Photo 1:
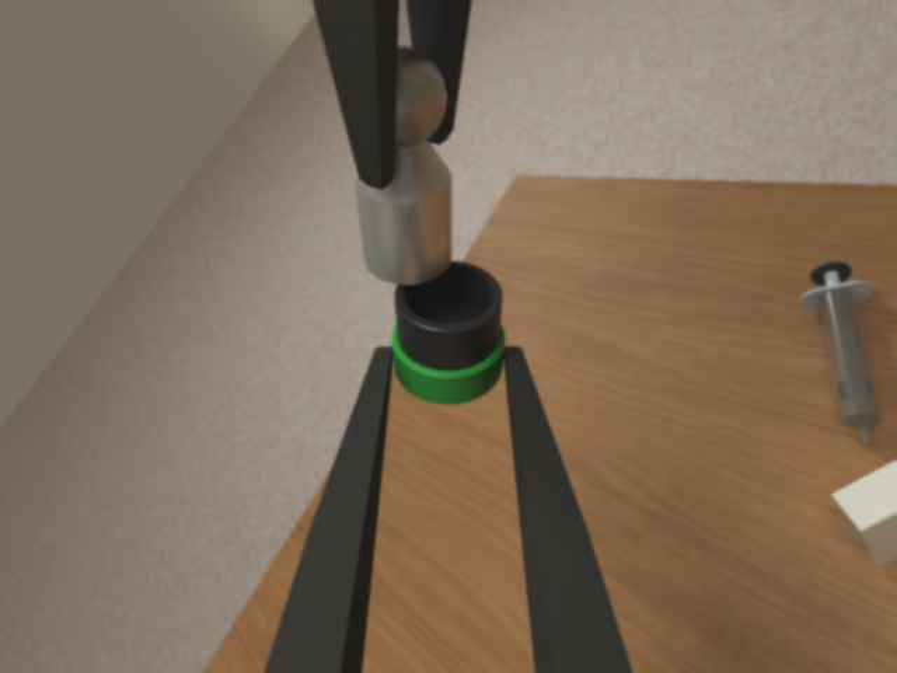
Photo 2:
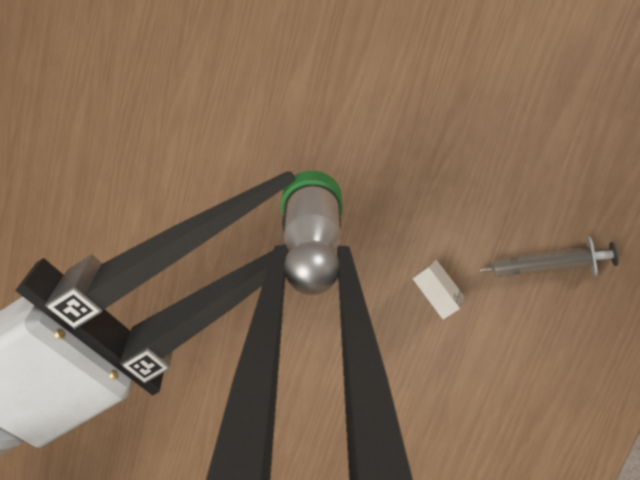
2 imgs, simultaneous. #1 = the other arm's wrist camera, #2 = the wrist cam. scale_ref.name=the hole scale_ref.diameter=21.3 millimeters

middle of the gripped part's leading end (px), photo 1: [408, 258]
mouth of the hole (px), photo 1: [448, 292]
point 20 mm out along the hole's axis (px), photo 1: [448, 221]
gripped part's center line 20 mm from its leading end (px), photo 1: [403, 183]
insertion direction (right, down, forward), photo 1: [0.00, 0.71, 0.70]
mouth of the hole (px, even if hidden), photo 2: [311, 225]
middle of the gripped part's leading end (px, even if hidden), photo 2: [312, 208]
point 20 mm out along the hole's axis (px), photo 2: [311, 252]
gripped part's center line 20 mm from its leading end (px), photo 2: [312, 236]
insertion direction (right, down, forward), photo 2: [-0.01, -0.57, 0.82]
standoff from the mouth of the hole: 5.4 mm
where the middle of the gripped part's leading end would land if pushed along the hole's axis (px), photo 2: [312, 201]
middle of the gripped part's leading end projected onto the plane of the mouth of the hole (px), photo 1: [409, 275]
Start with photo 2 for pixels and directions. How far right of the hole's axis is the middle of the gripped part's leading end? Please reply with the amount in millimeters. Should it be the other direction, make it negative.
0.5
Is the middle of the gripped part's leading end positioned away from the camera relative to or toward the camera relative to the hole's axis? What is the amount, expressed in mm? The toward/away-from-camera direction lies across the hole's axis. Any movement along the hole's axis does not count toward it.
11.5 mm toward
